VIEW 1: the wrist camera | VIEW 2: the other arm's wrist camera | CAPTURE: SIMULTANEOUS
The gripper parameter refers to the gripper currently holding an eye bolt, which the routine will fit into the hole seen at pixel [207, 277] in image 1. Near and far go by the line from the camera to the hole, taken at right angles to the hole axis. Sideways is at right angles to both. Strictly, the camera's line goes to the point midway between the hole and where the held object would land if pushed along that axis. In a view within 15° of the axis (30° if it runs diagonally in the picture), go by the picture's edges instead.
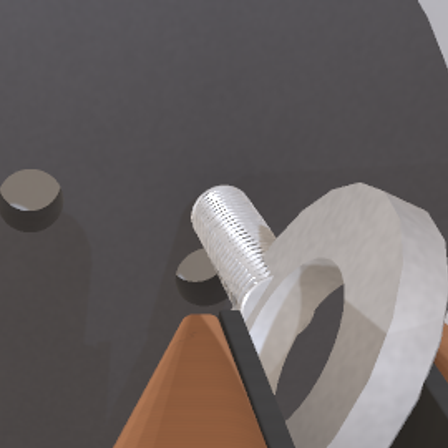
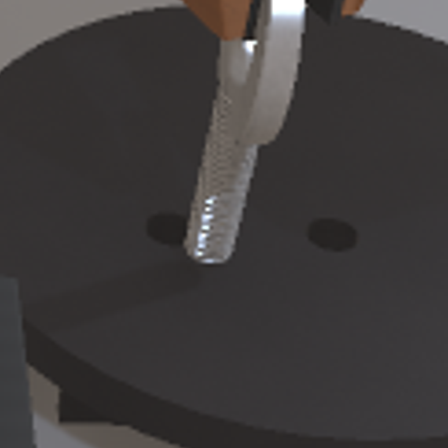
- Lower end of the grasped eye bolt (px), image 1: (221,213)
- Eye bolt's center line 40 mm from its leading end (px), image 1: (342,418)
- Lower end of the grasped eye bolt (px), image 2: (208,248)
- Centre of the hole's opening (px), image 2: (171,229)
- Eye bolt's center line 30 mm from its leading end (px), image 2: (256,39)
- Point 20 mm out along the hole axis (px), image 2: (196,94)
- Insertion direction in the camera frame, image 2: [-0.03, 0.71, 0.71]
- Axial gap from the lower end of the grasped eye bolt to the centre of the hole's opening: 3.0 mm
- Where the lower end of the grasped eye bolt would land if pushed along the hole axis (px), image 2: (204,267)
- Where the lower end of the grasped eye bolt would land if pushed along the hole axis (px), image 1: (215,202)
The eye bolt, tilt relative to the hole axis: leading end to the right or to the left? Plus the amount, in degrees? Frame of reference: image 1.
Left, 1 degree
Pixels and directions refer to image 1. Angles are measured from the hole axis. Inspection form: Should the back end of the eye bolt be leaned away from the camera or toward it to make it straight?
The back end should be leaned 2° away from the camera.
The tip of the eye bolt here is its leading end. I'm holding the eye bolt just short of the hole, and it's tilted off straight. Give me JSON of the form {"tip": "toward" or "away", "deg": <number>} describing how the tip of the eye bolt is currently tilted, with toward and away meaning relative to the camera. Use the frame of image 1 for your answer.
{"tip": "away", "deg": 2}
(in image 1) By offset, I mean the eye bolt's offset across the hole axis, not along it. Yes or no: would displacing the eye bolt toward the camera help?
No
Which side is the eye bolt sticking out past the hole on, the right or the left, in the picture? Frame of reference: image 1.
right
